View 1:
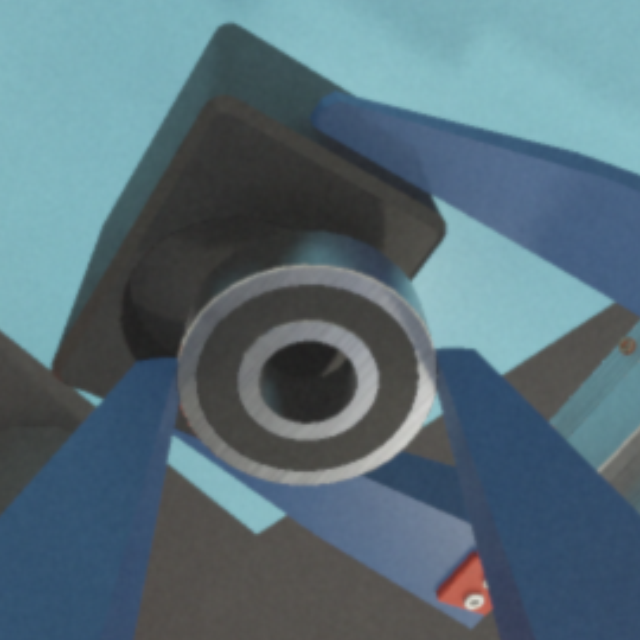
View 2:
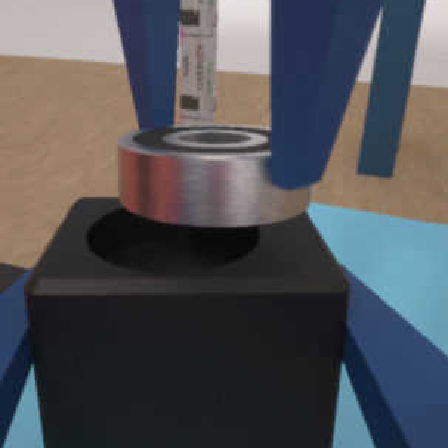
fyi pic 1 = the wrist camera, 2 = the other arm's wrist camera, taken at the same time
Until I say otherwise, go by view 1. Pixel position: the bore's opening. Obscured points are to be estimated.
[236, 319]
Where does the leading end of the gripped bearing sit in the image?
[306, 340]
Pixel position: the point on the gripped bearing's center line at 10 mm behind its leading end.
[307, 373]
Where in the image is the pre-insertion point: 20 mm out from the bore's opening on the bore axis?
[234, 386]
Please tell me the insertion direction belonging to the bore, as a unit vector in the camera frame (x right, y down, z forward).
[-0.10, -0.43, 0.90]
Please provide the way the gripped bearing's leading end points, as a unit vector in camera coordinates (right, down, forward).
[-0.05, -0.39, 0.92]
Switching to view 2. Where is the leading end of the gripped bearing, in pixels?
[213, 194]
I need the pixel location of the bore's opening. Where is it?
[173, 229]
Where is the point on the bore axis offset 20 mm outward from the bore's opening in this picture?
[171, 150]
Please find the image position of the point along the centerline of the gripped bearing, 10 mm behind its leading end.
[214, 150]
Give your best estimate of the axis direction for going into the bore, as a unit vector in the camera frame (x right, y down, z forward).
[0.01, 0.95, 0.32]
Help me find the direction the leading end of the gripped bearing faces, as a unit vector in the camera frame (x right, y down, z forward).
[0.00, 0.97, 0.25]
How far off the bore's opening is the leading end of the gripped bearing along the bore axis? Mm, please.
12.3 mm
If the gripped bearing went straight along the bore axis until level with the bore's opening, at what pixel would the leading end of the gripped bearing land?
[213, 245]
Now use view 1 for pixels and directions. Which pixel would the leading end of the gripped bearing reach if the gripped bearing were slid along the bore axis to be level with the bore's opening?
[302, 302]
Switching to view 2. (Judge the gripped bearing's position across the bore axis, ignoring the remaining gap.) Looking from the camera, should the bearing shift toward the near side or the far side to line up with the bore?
Far side
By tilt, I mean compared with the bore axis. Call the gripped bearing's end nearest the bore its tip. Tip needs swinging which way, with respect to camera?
Away from the camera.
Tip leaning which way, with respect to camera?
Toward the camera.
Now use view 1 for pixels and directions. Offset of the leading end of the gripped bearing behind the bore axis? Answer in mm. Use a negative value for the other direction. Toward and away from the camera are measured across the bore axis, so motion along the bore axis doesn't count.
-2.9
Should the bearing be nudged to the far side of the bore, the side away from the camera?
Yes
